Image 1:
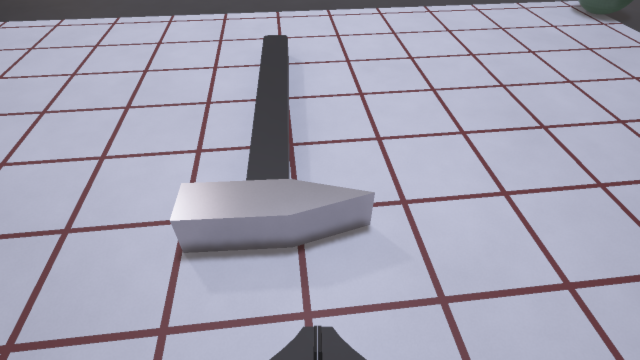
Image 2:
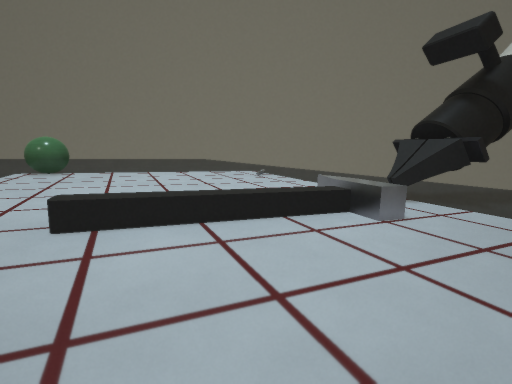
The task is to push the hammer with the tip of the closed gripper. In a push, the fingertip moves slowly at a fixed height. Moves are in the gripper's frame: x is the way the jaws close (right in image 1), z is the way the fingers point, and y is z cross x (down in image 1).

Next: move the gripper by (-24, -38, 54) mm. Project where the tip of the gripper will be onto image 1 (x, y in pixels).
(266, 202)

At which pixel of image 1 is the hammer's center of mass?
(262, 195)

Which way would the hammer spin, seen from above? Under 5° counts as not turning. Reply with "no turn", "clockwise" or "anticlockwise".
no turn

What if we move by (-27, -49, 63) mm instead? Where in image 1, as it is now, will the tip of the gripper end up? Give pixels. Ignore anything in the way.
(264, 176)

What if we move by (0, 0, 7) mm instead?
(317, 331)
